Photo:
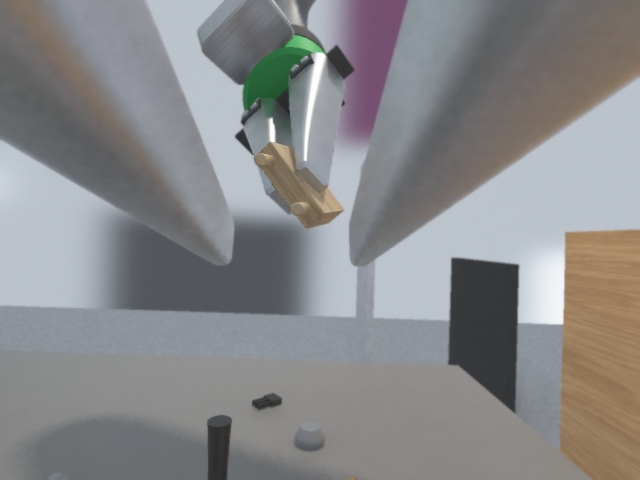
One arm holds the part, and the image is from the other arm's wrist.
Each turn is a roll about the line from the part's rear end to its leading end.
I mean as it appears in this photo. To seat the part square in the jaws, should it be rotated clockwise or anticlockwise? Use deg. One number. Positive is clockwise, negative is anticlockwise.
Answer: 4
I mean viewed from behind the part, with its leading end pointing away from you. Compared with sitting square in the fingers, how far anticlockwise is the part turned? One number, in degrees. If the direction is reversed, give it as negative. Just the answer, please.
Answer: -4
